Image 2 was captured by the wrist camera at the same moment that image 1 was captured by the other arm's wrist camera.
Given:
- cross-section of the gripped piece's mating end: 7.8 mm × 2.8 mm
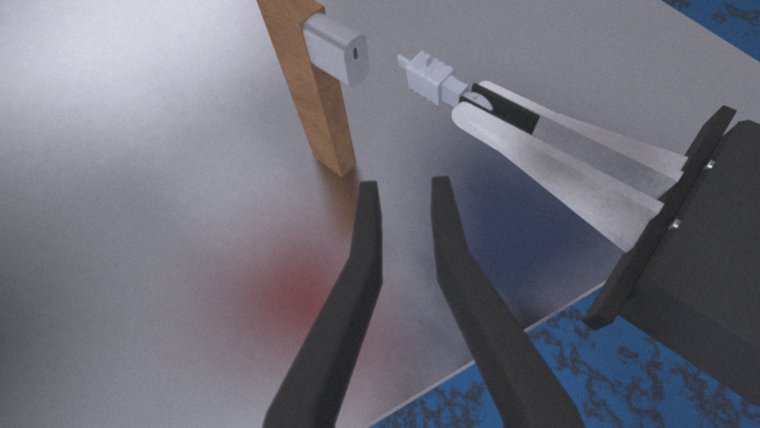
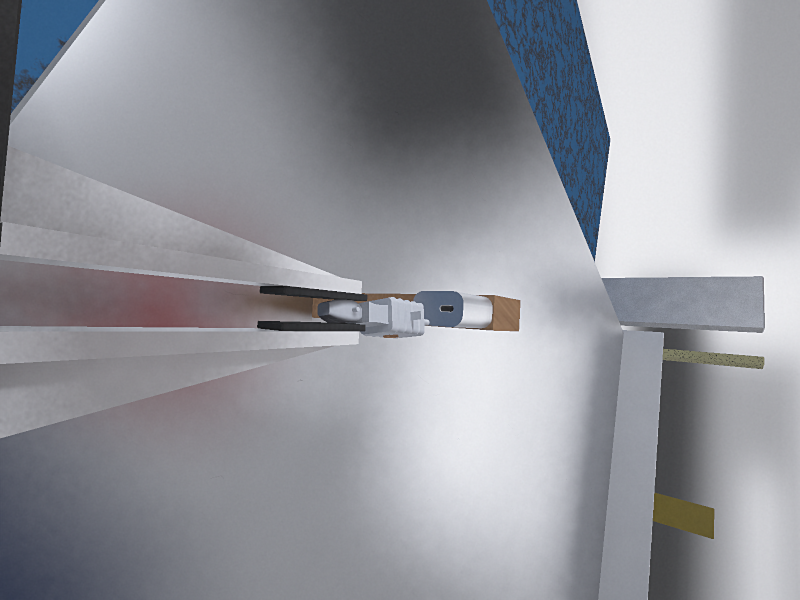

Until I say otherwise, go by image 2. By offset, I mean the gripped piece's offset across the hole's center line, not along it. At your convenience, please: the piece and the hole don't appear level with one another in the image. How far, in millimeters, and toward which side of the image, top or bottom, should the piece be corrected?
Toward the top, 8.3 mm

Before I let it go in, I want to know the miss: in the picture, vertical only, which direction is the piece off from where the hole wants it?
Down

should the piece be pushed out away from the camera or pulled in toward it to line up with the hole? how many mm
pushed out away from the camera, 3.7 mm

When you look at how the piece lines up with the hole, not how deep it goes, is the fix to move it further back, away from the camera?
Yes

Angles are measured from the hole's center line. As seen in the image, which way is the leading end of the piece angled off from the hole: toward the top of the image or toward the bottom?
bottom

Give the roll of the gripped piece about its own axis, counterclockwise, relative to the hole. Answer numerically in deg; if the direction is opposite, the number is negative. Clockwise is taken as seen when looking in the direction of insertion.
9

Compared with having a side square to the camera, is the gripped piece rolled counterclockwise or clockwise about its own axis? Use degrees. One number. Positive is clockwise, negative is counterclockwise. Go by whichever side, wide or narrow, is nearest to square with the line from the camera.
-13

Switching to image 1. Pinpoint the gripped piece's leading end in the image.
x=399, y=59

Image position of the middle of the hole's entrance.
x=355, y=53

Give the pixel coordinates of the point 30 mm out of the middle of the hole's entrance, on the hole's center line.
x=394, y=75

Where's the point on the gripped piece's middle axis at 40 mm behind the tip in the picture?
x=455, y=93

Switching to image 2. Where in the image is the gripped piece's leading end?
x=422, y=323

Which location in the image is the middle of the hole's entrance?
x=446, y=308

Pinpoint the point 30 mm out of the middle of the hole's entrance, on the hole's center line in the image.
x=413, y=304

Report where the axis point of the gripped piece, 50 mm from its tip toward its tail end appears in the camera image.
x=347, y=312

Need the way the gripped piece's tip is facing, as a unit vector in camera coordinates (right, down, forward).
[0.60, 0.13, 0.79]

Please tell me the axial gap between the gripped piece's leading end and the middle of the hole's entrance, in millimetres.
26.7 mm

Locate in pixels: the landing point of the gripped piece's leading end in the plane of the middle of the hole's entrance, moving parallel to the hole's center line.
x=451, y=324

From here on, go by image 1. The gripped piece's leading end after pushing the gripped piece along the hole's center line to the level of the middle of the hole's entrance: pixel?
x=364, y=41
